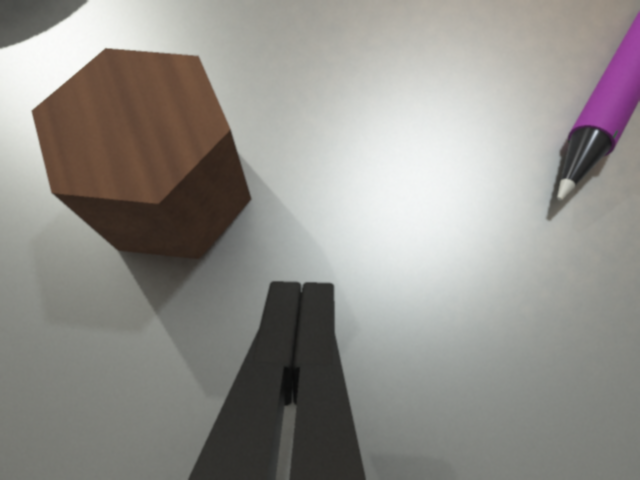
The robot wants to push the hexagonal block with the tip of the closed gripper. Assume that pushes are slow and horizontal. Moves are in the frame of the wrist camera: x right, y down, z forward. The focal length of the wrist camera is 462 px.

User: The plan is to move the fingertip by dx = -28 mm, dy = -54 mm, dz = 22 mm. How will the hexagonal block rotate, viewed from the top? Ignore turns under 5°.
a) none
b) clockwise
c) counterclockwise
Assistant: c
